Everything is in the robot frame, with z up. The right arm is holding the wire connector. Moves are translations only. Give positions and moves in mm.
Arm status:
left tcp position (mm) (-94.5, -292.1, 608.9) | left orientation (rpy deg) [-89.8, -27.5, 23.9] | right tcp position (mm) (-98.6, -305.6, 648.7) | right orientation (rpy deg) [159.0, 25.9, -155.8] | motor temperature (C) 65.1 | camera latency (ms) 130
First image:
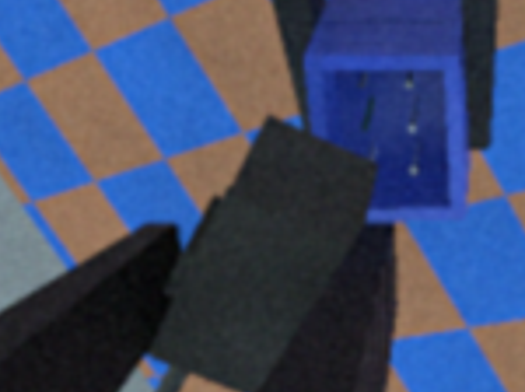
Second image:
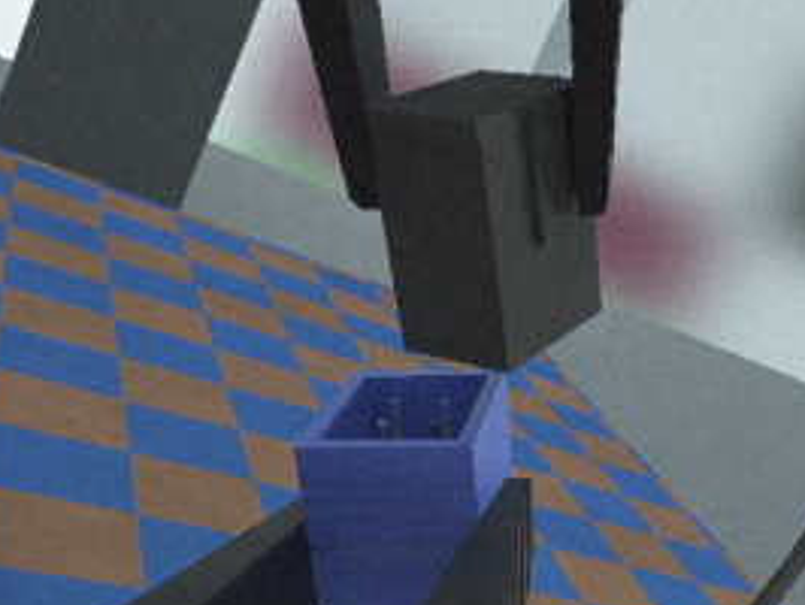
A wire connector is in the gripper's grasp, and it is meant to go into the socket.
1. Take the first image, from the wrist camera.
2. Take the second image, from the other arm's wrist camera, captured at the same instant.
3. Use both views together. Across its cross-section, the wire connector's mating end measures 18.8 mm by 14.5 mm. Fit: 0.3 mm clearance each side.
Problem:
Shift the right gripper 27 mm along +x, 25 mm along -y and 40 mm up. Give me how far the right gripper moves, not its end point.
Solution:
(27.0, -25.0, 40.0)
